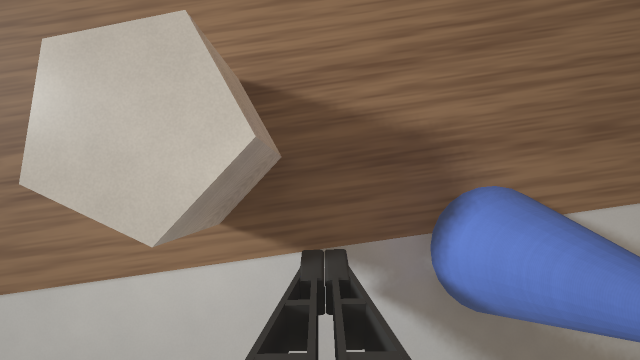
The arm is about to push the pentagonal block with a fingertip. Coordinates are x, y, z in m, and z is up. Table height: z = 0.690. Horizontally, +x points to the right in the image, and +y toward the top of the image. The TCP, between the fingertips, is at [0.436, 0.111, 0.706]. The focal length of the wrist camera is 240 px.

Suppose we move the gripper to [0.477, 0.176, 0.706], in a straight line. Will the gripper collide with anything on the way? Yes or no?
No

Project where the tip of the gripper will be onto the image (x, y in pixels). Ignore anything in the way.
[425, 103]

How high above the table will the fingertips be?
0.016 m
